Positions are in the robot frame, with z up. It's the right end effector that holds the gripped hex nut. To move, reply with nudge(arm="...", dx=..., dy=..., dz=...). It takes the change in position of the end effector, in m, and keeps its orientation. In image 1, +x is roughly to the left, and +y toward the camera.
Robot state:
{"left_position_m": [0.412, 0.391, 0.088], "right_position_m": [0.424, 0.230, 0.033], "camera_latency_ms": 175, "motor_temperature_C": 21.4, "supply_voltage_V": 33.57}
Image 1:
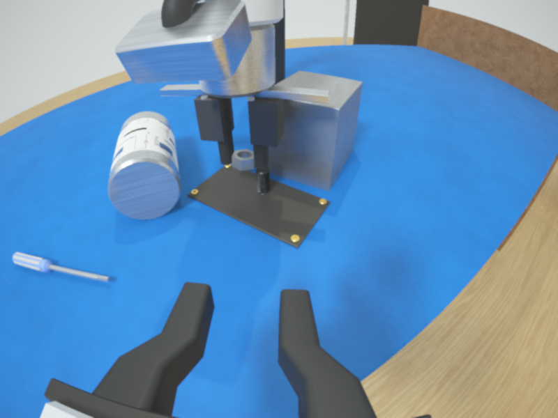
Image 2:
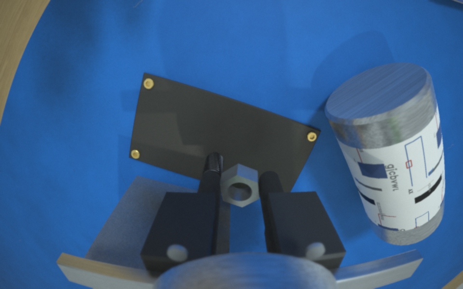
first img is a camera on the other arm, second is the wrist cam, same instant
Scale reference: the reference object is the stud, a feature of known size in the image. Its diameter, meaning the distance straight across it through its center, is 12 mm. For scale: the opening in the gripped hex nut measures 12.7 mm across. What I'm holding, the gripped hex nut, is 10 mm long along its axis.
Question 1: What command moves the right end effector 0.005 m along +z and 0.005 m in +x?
nudge(arm="right", dx=0.005, dy=0.000, dz=0.005)
